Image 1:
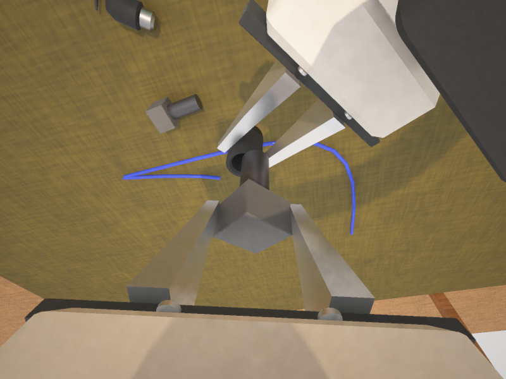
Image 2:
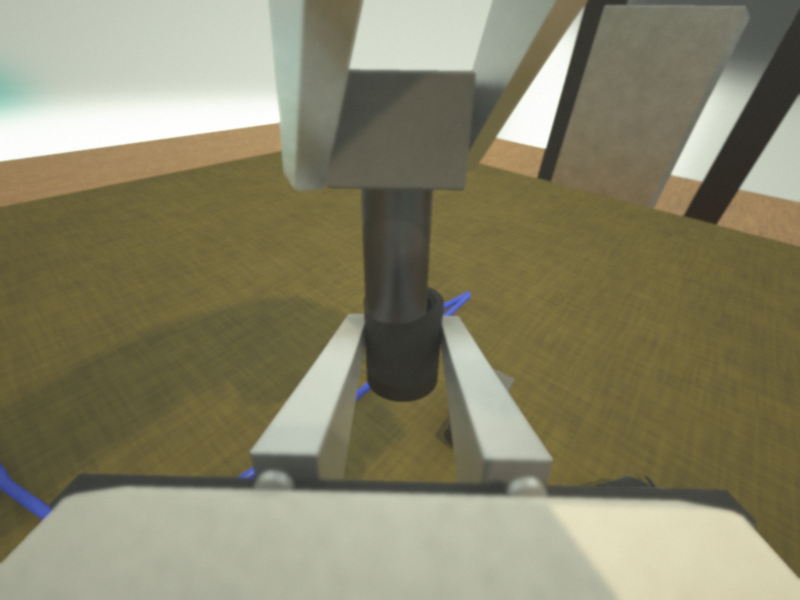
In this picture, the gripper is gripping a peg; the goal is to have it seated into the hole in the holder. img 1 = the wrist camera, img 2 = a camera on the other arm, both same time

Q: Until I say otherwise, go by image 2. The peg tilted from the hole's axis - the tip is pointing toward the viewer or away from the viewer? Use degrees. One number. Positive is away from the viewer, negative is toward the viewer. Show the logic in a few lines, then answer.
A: If it were straight, the peg would be seen about 61° from end-on
It's seen about 61° from end-on
Its back end leans 61 - 61 = 0°
=> 0

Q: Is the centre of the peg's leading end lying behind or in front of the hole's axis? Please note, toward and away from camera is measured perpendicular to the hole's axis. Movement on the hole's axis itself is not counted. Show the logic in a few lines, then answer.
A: Image 2: tip at (396, 307), hole at (403, 299)
Image 1: tip at (255, 160), hole at (244, 164)
Let g be the gap along the axis, d the offset away from image 2's camera, and s the offset to the right in image 2
s ≈ -2.3 mm
In image 2 it looks -2.4 mm out along the axis: 0.88 g + 0.47 d + 0.01 s = -2.4
In image 1 it looks 7.1 mm across the axis (right is positive): -0.53 d - 0.85 s = 7.1
Solving: g = 2.5 mm, d = -9.7 mm
=> in front
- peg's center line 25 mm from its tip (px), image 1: (254, 189)
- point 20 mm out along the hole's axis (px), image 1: (242, 186)
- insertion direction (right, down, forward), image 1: [0.04, -0.75, 0.66]
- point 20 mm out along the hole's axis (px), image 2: (405, 237)
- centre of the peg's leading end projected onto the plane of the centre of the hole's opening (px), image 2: (395, 315)
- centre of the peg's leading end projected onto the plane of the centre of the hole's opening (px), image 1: (255, 157)
